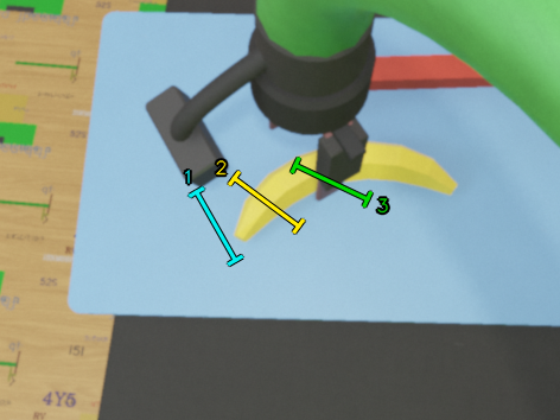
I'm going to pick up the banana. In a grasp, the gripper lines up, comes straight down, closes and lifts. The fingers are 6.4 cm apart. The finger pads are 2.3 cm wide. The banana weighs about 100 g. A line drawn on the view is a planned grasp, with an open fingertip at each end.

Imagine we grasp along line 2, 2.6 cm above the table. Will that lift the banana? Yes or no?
No
